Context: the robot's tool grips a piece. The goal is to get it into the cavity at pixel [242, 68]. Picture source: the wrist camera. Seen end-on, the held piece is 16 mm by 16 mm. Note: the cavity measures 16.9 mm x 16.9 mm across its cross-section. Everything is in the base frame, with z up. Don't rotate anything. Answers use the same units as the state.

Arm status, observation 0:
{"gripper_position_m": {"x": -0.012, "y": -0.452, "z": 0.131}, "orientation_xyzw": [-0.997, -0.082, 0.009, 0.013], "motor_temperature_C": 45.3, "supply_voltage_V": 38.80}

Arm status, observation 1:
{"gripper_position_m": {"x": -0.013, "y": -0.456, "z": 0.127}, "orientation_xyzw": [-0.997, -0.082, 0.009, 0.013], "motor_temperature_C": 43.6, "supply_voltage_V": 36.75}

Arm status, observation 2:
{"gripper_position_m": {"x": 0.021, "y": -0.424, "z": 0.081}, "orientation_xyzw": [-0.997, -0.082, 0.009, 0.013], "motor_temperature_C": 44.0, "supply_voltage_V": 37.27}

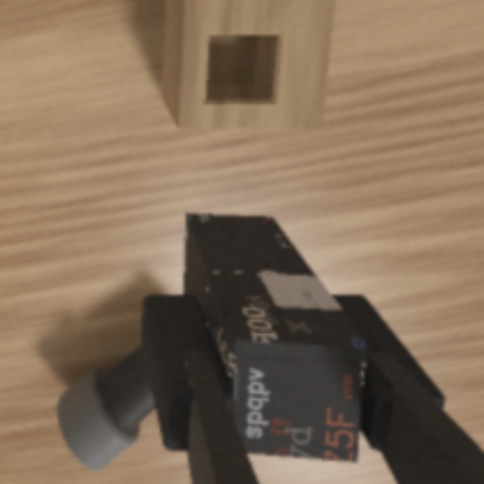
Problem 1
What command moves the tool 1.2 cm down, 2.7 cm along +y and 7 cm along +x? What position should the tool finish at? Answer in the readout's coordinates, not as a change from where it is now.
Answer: {"x": 0.091, "y": -0.397, "z": 0.069}
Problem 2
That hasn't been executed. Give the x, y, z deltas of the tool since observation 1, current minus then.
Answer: {"x": 0.034, "y": 0.032, "z": -0.046}
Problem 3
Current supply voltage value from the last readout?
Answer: 37.27 V
